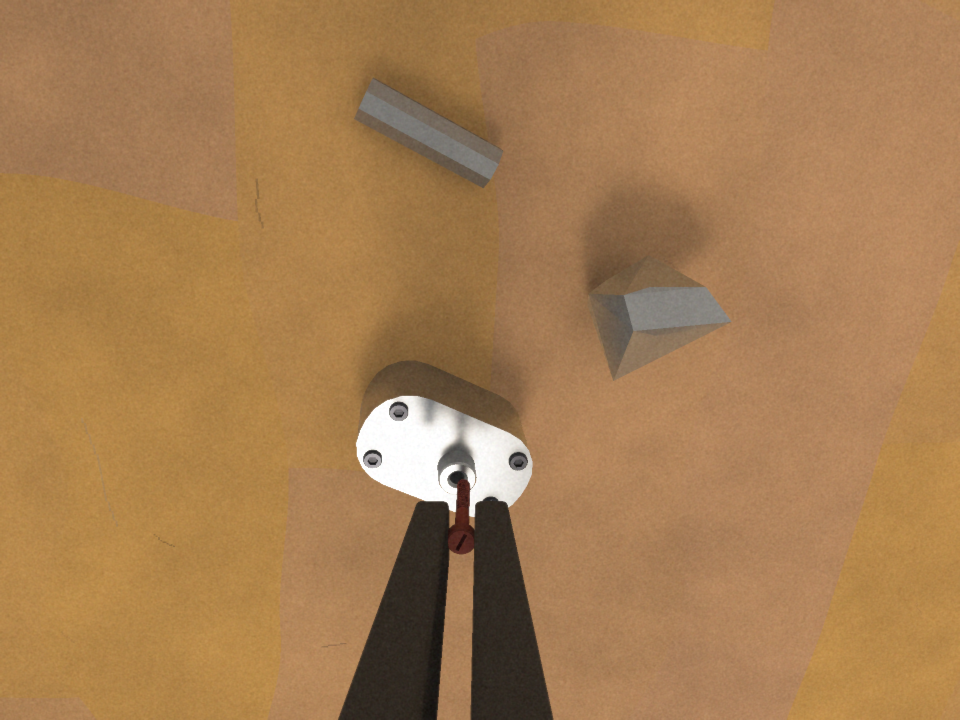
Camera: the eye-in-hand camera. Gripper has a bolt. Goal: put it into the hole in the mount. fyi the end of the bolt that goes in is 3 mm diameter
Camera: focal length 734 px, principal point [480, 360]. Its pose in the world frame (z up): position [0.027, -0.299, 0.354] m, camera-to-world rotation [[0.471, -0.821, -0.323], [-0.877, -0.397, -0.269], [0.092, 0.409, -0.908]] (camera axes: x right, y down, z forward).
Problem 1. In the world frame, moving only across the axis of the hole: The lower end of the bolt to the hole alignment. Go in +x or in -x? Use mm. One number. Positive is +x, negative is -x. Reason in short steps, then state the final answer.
Move right ≈ -1.2 mm, along [0.55, -0.83, 0.00]
Move away from the camera ≈ -0.1 mm, along [-0.83, -0.55, 0.00]
x: -1.2 × 0.55 + -0.1 × -0.83 = -0.6 mm
Answer: -0.6

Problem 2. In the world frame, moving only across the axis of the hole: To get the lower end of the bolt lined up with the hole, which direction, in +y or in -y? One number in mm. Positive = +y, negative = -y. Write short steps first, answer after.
Move right ≈ -1.2 mm, along [0.55, -0.83, 0.00]
Move away from the camera ≈ -0.1 mm, along [-0.83, -0.55, 0.00]
y: -1.2 × -0.83 + -0.1 × -0.55 = 1.1 mm
Answer: +1.1

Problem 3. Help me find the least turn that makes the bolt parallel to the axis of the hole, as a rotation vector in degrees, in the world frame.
[8, -3, 0]

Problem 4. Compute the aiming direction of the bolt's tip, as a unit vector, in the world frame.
[-0.05, -0.13, -0.99]

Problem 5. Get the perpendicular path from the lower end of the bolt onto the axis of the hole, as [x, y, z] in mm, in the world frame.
[-0.6, 1.1, 0.0]

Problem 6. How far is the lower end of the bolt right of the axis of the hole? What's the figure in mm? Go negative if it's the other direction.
+1.2

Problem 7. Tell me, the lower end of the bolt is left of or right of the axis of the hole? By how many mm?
right, 1.2 mm

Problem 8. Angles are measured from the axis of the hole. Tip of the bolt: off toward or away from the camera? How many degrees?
Away, 7°

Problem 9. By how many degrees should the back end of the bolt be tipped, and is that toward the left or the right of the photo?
5°, toward the right.

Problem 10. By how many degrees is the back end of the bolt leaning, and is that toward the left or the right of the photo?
5°, toward the left.

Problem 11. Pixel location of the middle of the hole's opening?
[457, 479]

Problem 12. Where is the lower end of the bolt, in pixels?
[463, 484]

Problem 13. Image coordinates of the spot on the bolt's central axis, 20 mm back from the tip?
[461, 532]

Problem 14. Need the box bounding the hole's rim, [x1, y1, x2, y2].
[450, 473, 464, 485]

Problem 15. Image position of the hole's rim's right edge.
[464, 478]

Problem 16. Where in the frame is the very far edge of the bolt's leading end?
[464, 490]

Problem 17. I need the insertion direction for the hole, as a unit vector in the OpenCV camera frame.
[-0.09, -0.41, 0.91]

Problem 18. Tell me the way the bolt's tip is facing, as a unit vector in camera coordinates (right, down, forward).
[0.00, -0.31, 0.95]

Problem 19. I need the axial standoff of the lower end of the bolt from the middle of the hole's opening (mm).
2.3 mm

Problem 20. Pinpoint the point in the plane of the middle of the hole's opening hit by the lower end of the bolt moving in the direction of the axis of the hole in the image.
[463, 479]
